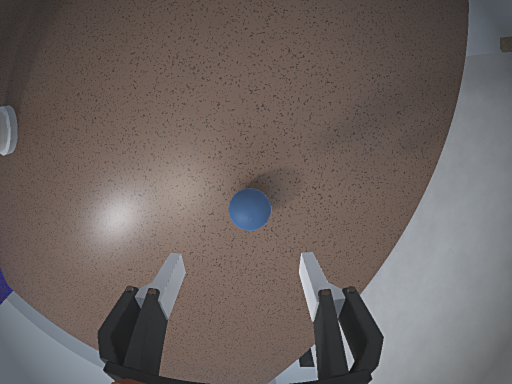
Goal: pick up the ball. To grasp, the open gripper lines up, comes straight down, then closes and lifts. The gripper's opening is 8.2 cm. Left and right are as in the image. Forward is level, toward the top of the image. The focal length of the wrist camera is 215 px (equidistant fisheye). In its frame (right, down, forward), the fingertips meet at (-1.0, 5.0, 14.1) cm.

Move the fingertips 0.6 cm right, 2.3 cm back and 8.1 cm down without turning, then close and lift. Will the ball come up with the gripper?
No.

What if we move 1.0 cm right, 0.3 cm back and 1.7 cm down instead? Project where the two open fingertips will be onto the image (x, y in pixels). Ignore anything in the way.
(201, 253) and (307, 251)

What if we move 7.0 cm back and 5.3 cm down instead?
(207, 282) and (283, 282)

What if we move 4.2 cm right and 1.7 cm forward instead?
(241, 245) and (359, 239)

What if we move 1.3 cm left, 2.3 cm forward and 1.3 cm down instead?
(166, 226) and (281, 226)
